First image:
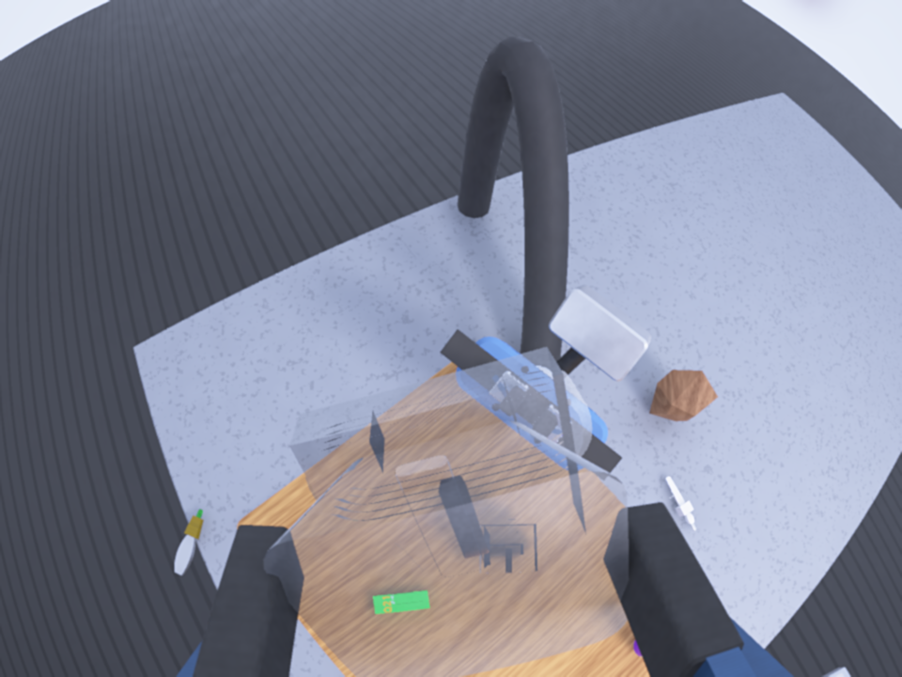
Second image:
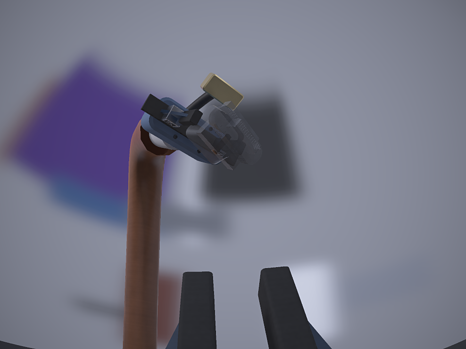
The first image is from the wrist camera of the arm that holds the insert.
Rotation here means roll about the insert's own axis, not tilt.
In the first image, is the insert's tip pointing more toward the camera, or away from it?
away

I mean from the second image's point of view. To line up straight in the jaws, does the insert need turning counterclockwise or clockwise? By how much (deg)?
counterclockwise, 15°

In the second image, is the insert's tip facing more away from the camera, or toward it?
toward

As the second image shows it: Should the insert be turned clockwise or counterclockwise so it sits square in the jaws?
counterclockwise

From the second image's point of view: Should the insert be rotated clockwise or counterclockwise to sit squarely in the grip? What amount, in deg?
counterclockwise, 15°
